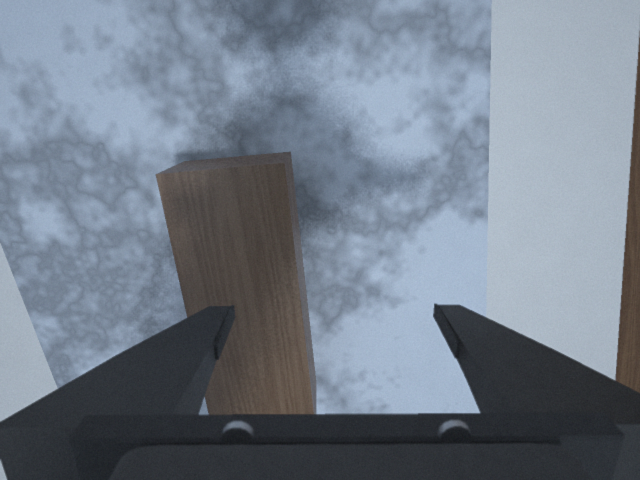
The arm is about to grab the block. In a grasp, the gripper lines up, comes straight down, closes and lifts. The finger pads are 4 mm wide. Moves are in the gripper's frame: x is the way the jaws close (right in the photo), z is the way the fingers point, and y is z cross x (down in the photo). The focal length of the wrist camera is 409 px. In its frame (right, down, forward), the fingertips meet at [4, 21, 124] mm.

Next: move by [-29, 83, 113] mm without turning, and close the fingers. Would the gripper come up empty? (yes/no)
yes

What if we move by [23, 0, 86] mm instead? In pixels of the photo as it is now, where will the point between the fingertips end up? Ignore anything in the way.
[375, 226]

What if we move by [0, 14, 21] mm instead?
[332, 316]

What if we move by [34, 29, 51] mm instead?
[406, 310]

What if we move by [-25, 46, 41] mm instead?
[274, 359]

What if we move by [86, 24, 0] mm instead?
[602, 373]

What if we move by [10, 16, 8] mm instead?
[361, 341]

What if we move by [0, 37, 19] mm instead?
[332, 372]

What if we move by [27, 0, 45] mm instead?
[398, 255]
